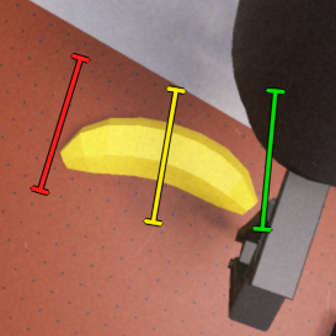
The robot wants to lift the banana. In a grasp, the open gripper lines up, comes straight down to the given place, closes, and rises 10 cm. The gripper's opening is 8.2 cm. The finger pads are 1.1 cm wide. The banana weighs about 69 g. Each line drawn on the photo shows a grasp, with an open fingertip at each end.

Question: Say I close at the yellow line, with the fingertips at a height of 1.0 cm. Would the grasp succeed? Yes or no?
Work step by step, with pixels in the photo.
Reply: Open fingertips: (153, 222) and (176, 89)
Way in: clear.
The fingers overlap it by 2.1 cm from their tips.
Width at the pads: 3.5 cm
Once gripped, the pads press on it about 5° from head-on.
Weight: about 69 g
Center of mass: (162, 158), 0.4 cm horizontally from the middle of where it's gripped
The pads can hold that.
Answer: Yes
